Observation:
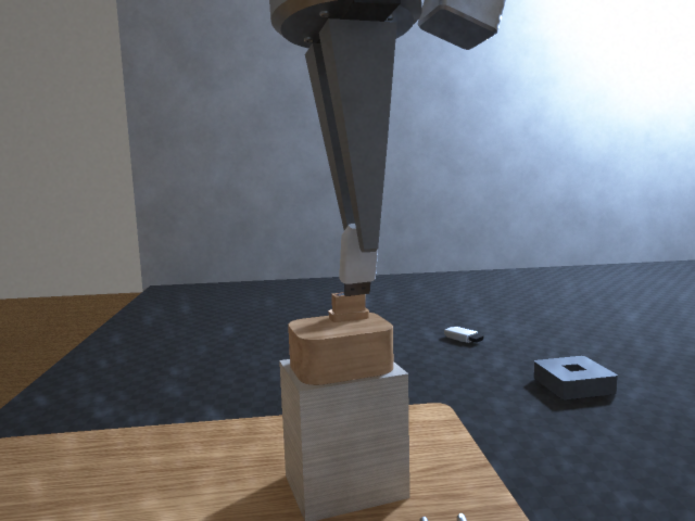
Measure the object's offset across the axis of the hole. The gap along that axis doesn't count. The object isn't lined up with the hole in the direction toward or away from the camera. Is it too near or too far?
Too near

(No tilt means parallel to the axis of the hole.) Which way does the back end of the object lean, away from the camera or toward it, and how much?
Toward the camera, 18 degrees.

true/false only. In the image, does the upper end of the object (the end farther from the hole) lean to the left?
false

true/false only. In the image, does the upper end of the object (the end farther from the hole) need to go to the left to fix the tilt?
true

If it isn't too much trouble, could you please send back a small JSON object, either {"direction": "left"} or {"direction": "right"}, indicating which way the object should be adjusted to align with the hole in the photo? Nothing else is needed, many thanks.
{"direction": "left"}

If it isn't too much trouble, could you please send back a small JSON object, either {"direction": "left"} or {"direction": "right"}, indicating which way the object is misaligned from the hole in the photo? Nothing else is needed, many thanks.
{"direction": "right"}
